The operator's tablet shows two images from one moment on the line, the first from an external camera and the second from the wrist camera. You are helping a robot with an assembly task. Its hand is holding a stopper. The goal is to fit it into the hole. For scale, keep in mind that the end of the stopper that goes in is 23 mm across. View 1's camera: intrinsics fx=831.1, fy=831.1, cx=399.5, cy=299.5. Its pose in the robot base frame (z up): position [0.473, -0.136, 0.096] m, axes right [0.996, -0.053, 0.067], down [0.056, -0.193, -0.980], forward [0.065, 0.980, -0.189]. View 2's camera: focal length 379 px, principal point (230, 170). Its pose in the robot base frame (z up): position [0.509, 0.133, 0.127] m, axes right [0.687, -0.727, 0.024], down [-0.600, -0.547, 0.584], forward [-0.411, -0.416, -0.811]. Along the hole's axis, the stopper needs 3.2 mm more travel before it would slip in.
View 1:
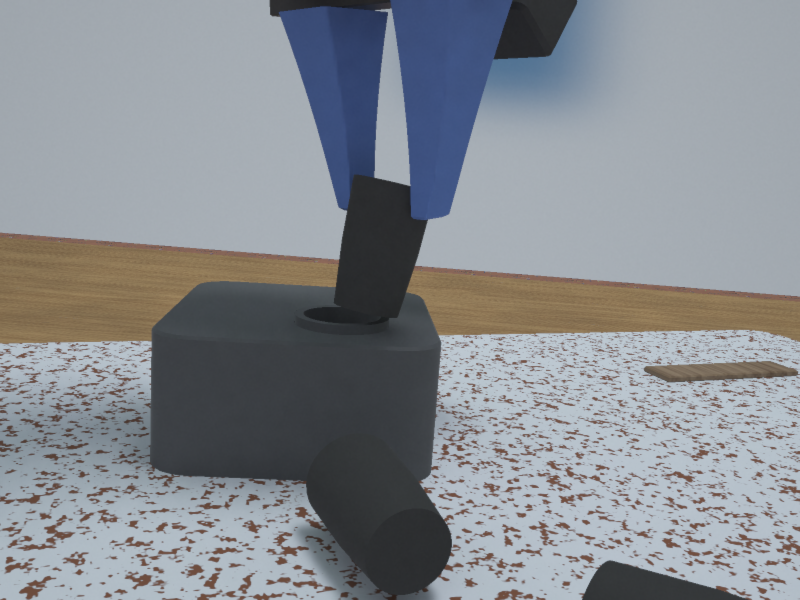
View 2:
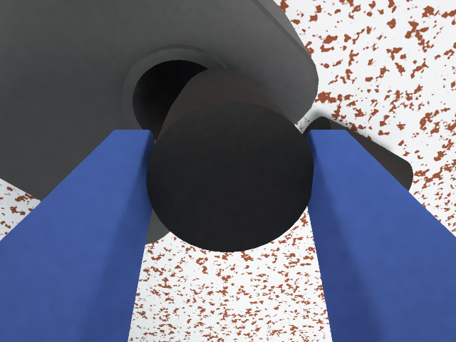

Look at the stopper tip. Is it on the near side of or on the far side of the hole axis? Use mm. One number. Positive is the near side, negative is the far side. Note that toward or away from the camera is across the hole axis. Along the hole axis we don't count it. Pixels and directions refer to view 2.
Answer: 2.0
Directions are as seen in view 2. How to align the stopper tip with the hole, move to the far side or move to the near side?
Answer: far side
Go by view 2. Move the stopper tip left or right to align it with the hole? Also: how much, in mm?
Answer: left, 9.0 mm
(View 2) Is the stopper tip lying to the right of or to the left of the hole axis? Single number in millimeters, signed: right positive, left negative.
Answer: 9.0
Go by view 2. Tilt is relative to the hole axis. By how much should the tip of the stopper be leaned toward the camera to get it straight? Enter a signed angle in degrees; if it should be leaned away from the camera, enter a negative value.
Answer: 10.6°
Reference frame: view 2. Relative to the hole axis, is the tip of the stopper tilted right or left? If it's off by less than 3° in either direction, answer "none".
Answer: none
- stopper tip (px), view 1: (365, 309)
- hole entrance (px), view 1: (342, 314)
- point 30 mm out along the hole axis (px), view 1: (347, 216)
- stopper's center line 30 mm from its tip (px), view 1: (388, 210)
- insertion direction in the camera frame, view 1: [-0.07, 0.98, 0.19]
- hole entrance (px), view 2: (181, 107)
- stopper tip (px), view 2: (219, 110)
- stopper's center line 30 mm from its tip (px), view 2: (228, 161)
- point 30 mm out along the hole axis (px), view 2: (168, 182)
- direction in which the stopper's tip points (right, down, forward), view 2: [-0.07, -0.43, 0.90]
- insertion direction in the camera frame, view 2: [-0.02, -0.58, 0.81]
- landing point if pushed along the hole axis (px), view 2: (219, 103)
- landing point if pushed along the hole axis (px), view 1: (365, 320)
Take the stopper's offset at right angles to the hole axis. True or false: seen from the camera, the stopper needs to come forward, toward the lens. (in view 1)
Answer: False
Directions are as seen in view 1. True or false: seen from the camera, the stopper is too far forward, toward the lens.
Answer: True
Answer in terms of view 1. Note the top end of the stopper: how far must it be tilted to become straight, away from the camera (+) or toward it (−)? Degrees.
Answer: -5.2°
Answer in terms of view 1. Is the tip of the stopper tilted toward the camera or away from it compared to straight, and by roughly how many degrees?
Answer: Toward the camera, 5.2°
